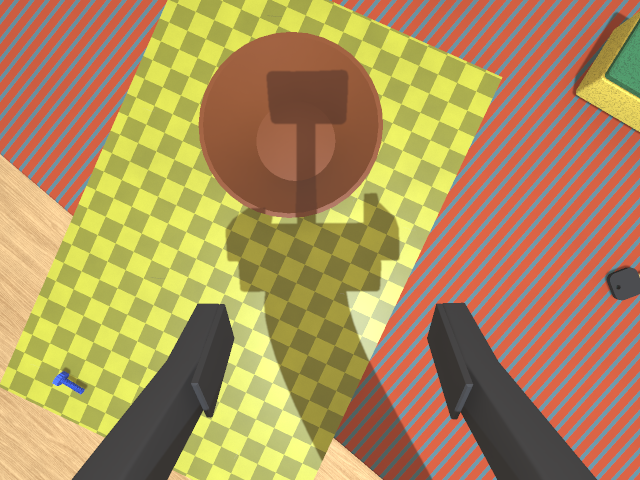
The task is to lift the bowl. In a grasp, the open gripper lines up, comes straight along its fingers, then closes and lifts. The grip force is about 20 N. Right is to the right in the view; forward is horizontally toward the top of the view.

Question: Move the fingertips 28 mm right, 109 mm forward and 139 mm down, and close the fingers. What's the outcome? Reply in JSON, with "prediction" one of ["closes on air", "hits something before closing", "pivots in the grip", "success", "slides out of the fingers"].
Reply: {"prediction": "pivots in the grip"}

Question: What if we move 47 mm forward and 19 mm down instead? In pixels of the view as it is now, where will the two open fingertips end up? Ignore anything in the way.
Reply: [242, 202] and [418, 200]

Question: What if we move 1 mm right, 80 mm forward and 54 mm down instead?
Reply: [262, 148] and [402, 146]

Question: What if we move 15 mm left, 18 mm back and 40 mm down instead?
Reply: [224, 335] and [374, 336]

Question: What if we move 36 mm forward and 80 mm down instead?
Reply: [269, 230] and [391, 229]

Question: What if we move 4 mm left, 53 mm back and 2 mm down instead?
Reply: [223, 453] and [418, 456]

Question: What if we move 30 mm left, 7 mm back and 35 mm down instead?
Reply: [190, 316] and [345, 316]

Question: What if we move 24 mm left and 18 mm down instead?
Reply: [188, 310] and [361, 309]

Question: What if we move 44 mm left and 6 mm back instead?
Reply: [116, 336] and [312, 336]
